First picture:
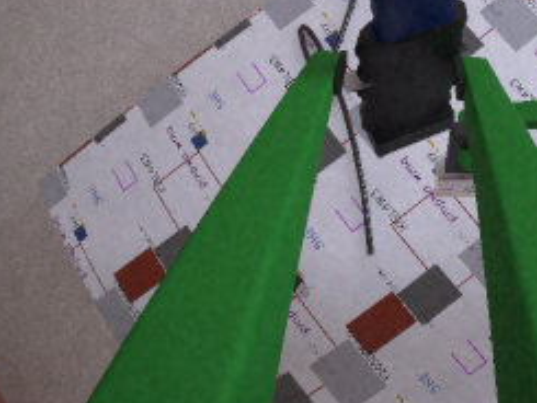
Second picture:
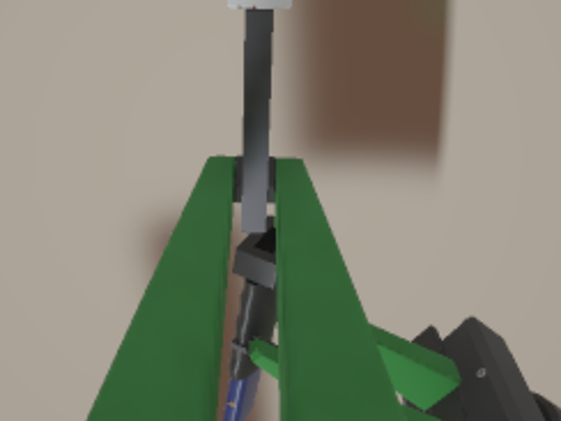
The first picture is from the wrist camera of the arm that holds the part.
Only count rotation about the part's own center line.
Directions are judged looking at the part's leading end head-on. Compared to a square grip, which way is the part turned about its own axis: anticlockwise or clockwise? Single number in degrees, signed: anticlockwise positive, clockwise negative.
-26.0

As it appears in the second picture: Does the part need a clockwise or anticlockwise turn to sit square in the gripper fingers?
anticlockwise
